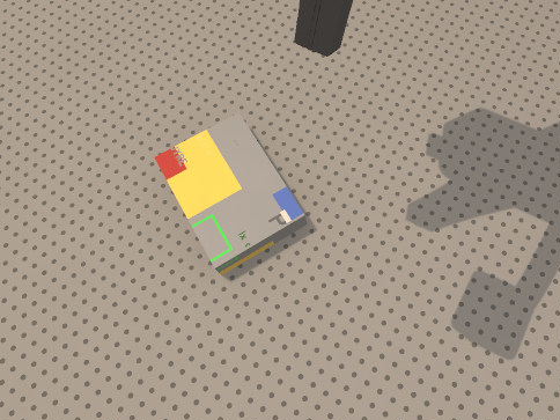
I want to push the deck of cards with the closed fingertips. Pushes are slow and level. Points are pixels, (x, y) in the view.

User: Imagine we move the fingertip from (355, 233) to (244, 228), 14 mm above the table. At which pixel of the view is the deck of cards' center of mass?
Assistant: (230, 190)

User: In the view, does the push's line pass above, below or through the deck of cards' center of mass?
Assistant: Below it

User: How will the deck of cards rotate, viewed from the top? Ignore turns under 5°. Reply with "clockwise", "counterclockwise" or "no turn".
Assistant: clockwise
